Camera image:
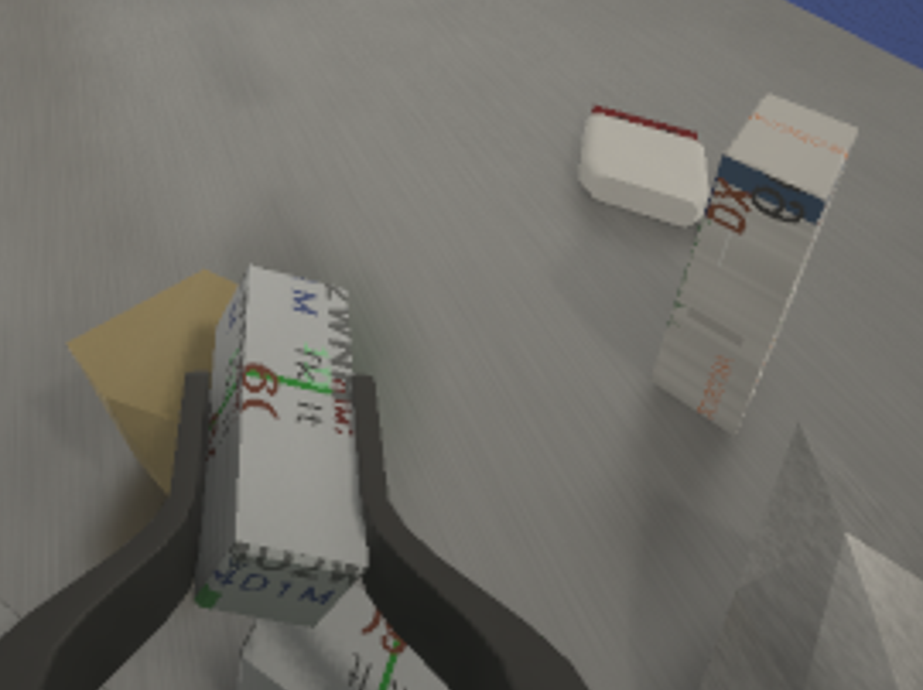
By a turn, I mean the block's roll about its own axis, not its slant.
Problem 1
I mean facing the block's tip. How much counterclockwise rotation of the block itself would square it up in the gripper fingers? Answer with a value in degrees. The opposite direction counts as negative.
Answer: -20
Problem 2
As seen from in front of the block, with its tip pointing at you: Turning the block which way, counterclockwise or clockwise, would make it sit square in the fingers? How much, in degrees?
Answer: Clockwise, 20 deg
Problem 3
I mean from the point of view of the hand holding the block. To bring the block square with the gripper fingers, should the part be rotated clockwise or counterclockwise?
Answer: Counterclockwise
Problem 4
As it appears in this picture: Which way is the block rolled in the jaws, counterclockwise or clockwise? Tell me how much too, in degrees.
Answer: Clockwise, 20 deg
